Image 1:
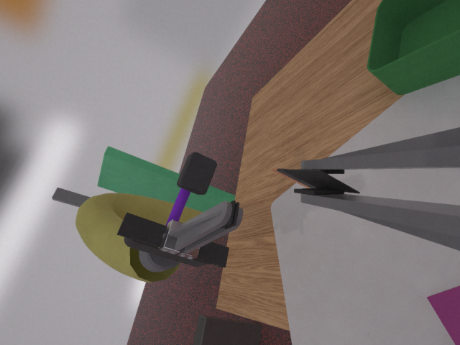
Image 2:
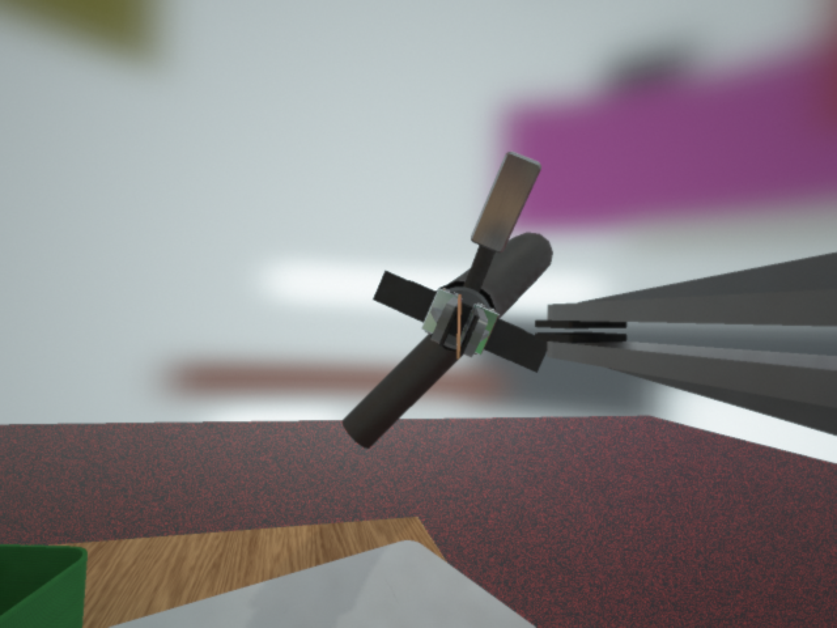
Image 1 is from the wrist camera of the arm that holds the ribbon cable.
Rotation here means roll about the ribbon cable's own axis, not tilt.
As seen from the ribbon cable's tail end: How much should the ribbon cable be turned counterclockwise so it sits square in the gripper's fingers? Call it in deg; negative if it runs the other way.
22.7
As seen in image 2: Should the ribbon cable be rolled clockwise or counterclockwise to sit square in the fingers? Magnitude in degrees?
clockwise, 22.7°
